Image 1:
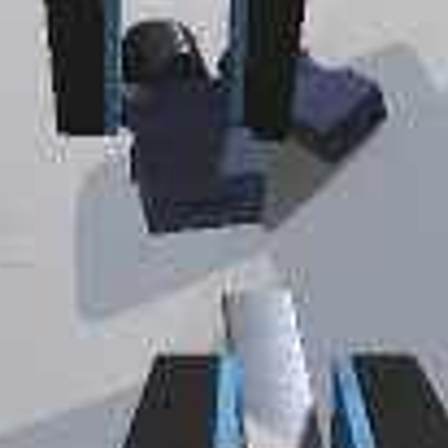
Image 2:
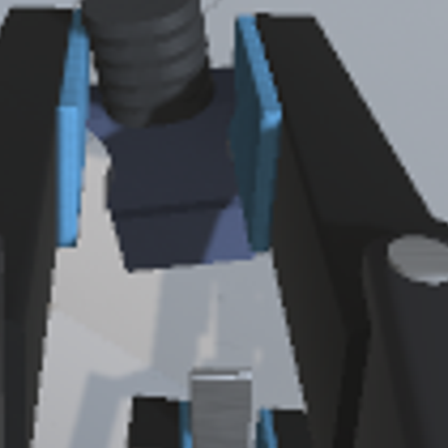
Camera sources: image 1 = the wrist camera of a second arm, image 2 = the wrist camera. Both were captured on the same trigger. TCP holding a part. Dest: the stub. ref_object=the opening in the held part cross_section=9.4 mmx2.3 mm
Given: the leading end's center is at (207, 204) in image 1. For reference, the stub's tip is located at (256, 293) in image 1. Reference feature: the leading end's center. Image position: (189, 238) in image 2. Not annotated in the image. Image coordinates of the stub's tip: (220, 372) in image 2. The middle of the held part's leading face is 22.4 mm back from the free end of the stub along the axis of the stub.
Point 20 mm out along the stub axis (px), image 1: (238, 187)
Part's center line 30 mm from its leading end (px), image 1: (166, 80)
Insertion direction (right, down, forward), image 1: [0.11, 0.77, -0.63]
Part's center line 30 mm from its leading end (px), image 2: (151, 59)
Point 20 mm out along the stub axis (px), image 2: (220, 279)
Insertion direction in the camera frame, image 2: [0.05, 0.77, 0.64]
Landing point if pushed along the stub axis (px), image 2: (192, 344)
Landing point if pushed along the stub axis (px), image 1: (224, 321)
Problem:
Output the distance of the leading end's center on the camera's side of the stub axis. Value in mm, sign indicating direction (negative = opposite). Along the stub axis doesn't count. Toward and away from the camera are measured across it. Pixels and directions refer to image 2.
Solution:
-4.6
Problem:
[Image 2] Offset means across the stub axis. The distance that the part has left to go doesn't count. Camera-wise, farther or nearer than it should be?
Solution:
Farther
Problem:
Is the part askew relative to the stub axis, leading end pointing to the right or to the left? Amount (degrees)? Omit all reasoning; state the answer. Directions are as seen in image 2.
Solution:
Right, 7°
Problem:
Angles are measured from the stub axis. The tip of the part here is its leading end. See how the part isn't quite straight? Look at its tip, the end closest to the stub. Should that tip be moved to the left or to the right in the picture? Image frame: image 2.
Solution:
Left
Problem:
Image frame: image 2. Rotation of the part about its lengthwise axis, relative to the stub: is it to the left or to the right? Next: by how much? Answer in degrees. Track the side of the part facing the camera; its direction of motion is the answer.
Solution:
0°
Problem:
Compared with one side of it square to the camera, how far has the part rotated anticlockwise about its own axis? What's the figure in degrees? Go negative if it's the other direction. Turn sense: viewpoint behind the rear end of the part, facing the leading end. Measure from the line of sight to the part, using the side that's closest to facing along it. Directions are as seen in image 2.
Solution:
-7
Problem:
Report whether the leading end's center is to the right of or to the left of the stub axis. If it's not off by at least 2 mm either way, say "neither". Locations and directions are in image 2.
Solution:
Left
